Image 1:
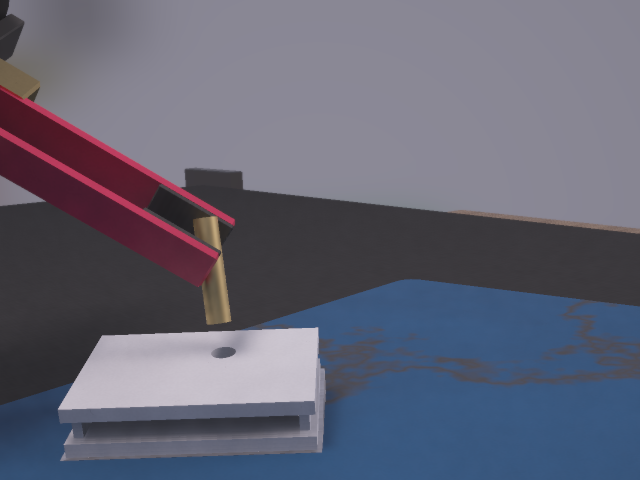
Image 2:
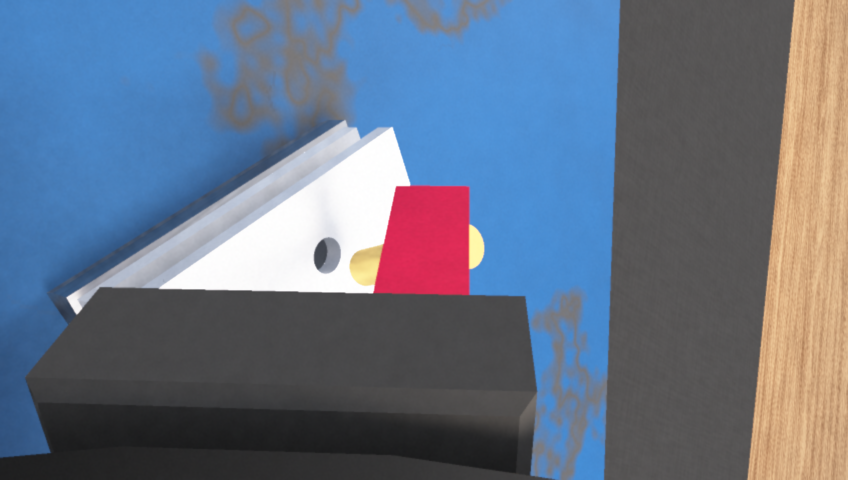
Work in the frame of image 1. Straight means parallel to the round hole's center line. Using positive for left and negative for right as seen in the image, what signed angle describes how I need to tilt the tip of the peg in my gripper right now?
2°
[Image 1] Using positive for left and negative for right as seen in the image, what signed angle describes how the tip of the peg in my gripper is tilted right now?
-2°
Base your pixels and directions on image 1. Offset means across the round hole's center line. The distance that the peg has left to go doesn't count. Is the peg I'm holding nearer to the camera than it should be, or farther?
It's nearer than it should be.
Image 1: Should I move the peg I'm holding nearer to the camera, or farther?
I should move it farther.
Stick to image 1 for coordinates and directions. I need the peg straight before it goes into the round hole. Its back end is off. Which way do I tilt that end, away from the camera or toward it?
Toward the camera.
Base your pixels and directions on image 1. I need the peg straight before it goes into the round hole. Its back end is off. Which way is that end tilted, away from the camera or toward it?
Away from the camera.
